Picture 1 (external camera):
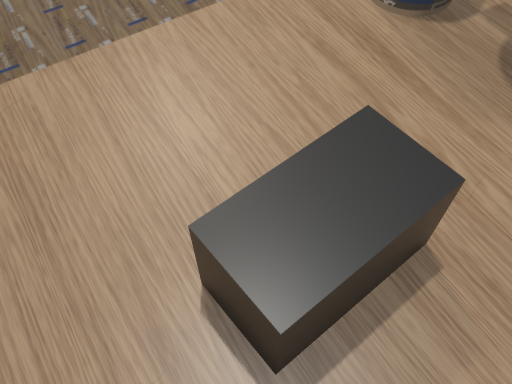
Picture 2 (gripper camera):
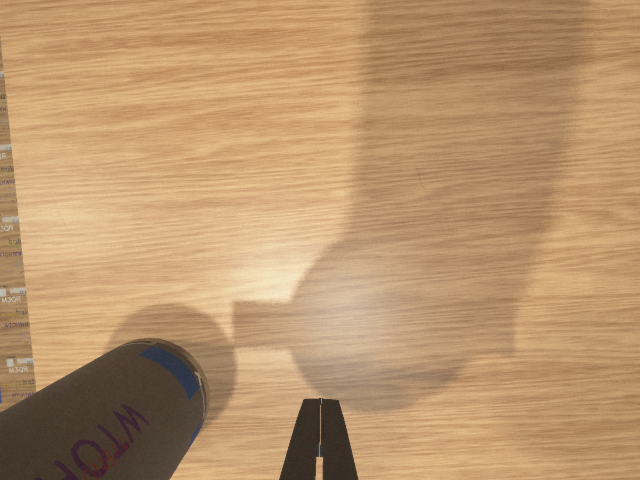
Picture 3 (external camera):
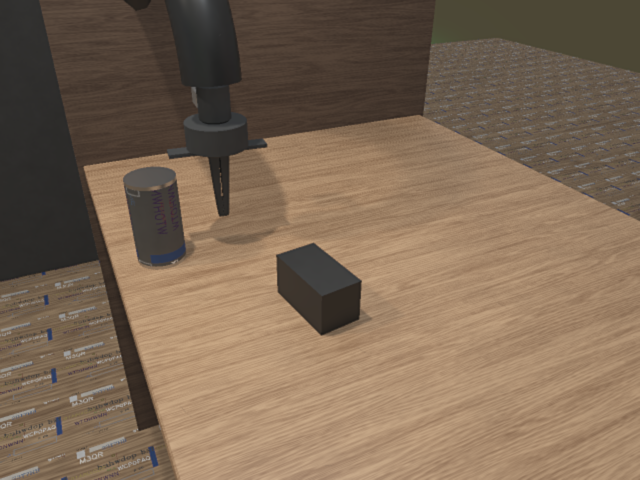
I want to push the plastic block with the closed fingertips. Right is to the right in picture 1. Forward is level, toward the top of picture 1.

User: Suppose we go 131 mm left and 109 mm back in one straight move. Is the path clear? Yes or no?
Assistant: No
